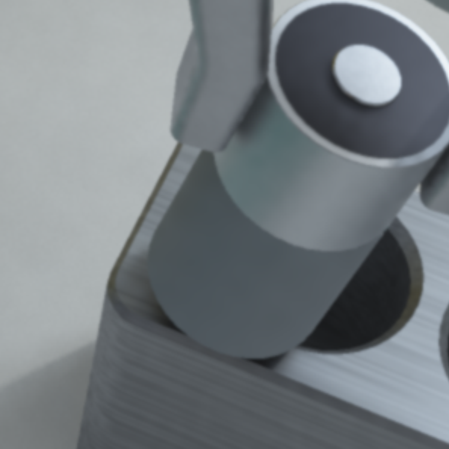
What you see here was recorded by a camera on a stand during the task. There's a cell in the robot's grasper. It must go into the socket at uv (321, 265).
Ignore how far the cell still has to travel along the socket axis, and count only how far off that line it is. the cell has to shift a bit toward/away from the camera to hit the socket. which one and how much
away, 12.2 mm

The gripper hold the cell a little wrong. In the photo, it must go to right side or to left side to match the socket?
Right side

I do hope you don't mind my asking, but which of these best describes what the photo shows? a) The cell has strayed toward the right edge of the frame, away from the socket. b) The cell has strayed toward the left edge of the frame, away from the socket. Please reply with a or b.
b

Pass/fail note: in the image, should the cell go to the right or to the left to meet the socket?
To the right

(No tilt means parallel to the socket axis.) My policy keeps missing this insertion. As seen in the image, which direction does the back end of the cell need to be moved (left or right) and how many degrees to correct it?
Left, 11 degrees

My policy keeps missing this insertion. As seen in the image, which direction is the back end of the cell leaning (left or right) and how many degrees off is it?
Right, 11 degrees

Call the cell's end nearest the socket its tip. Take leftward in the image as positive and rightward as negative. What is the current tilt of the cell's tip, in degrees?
11°
